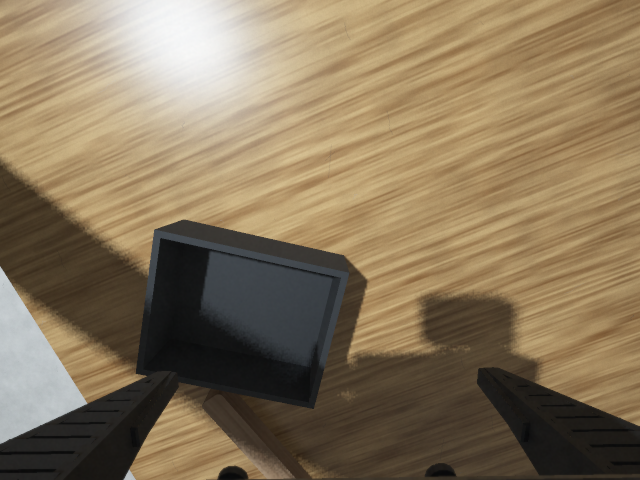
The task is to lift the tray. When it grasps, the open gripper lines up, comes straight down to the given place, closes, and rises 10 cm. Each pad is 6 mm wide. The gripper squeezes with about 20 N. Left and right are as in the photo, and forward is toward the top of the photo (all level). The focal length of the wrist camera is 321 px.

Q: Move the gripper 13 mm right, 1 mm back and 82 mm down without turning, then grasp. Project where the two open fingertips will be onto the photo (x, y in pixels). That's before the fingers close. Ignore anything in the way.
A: (260, 291) and (431, 289)

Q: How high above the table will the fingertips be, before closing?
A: 42 mm

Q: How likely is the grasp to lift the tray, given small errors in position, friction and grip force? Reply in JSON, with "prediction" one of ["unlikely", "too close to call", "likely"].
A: {"prediction": "too close to call"}

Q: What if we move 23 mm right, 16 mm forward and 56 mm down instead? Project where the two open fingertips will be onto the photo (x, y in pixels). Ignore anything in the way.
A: (271, 278) and (472, 276)

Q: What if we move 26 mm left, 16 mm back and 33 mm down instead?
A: (154, 364) and (378, 361)
